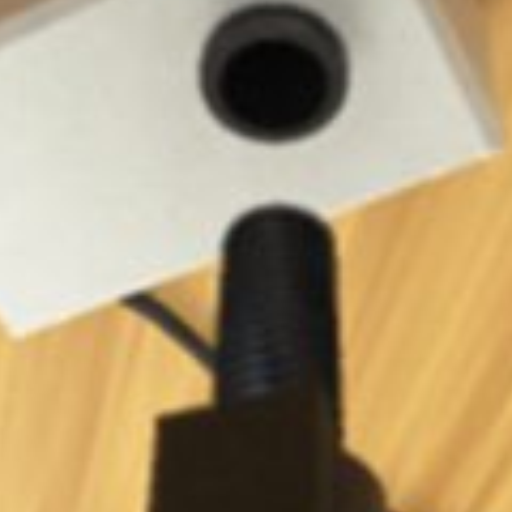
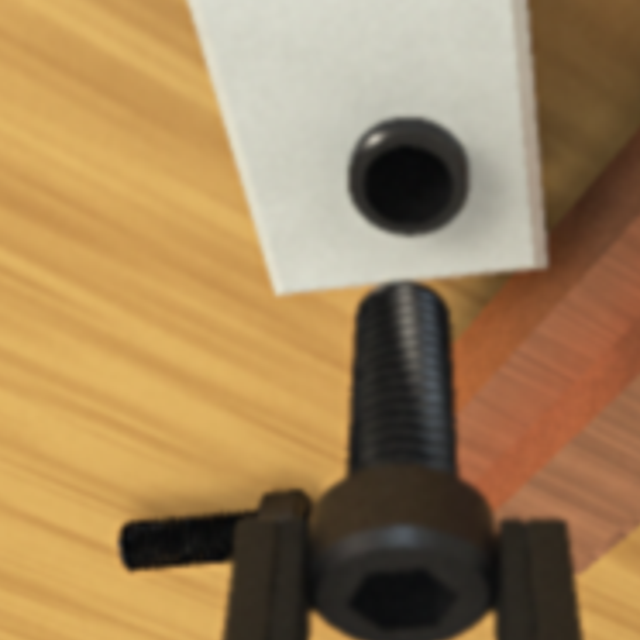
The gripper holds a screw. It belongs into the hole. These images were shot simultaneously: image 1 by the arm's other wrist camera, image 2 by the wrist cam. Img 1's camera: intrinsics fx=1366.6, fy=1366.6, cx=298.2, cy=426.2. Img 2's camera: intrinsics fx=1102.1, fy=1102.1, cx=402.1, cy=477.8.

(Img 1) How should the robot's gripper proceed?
Tilt the screw's tail end 3 degrees away from the viewer, pivoting on its leading end. Shift the screw 0.6 mm away from the viewer. Then guide it straight in.
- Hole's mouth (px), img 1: [274, 86]
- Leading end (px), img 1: [279, 247]
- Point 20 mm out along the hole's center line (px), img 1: [273, 228]
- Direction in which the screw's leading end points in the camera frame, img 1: [0.00, -0.73, 0.68]
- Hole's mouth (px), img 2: [408, 186]
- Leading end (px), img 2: [402, 317]
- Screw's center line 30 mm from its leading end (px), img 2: [402, 547]
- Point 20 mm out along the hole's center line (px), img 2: [399, 293]
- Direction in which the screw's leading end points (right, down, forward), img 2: [0.00, -0.73, 0.68]
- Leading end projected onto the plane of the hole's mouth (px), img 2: [411, 191]
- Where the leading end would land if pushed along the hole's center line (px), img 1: [278, 80]
